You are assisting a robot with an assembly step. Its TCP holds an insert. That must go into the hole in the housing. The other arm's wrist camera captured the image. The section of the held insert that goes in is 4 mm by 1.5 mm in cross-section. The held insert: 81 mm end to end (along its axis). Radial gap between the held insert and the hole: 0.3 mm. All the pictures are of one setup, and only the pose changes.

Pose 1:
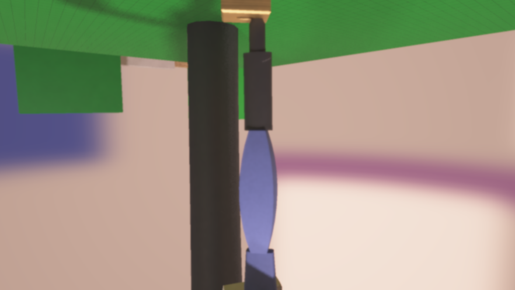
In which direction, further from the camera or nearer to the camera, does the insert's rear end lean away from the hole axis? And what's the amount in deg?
Nearer, 3°

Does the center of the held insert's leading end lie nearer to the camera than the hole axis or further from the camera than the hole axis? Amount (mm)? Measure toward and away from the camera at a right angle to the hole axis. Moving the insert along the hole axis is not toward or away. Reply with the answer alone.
Nearer, 0.2 mm

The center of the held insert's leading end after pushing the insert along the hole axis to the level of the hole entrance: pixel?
[256, 18]

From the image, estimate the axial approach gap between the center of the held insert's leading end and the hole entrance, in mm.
0.2 mm

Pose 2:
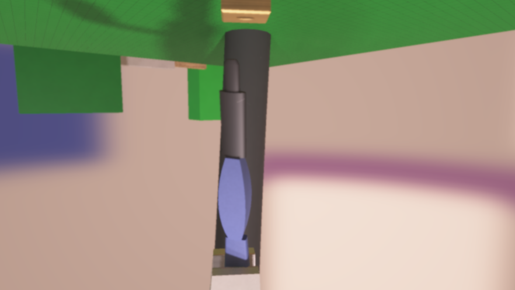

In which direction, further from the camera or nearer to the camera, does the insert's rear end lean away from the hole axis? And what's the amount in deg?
Further, 20°

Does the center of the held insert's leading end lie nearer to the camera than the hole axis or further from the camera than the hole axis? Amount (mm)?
Nearer, 0.1 mm

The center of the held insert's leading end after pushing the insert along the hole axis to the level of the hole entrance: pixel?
[231, 17]

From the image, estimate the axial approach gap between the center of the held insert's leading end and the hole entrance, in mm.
9.7 mm

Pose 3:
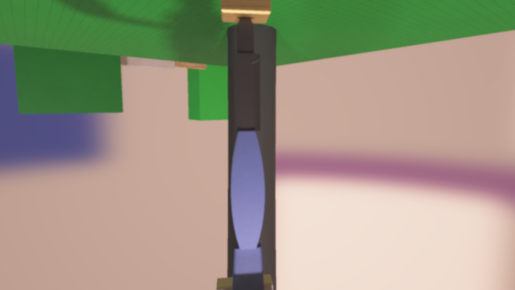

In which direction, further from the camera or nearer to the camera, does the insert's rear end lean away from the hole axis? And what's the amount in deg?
0°

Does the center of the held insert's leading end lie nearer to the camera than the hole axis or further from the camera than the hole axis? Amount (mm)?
0.0 mm

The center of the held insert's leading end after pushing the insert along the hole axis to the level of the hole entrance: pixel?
[245, 18]

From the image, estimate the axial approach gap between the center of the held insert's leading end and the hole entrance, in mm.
0.3 mm
